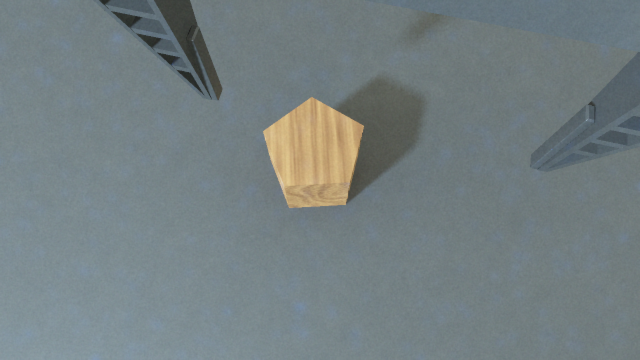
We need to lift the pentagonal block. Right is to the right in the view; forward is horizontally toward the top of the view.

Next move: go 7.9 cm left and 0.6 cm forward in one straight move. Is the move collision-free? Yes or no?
Yes
